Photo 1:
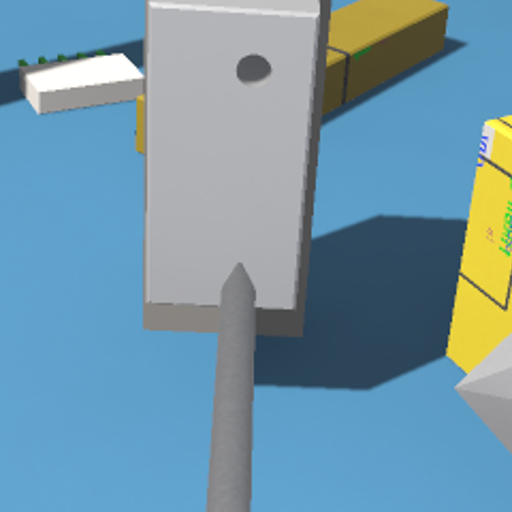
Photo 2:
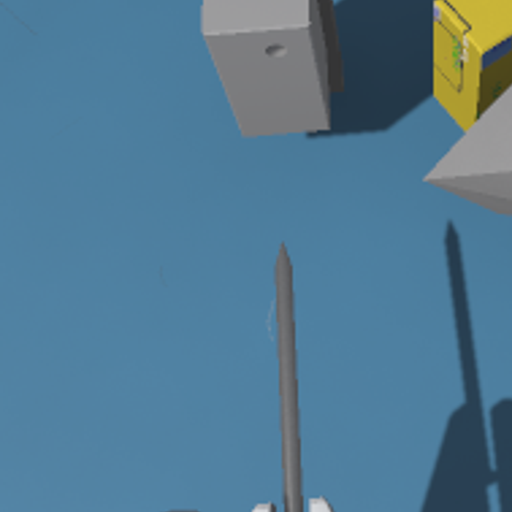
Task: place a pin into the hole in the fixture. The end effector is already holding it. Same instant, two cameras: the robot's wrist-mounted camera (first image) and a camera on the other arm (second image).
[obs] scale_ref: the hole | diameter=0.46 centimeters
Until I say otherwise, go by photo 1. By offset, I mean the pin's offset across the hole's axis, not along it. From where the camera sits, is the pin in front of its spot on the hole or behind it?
behind
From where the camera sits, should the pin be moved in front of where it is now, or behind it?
in front
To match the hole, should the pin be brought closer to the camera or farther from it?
Closer
